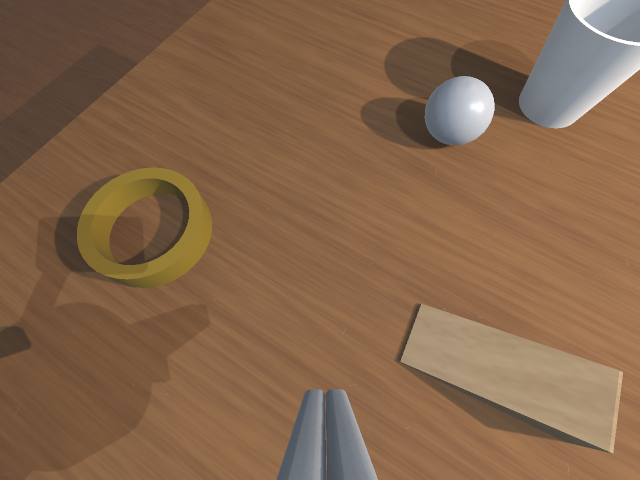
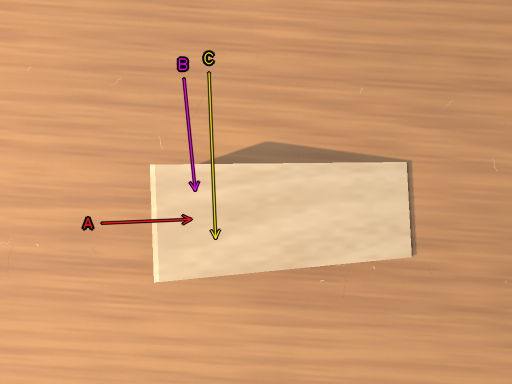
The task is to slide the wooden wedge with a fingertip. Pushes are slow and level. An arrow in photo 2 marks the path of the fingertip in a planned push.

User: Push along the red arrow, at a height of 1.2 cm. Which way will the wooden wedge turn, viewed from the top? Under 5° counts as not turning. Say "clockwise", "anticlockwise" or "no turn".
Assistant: no turn
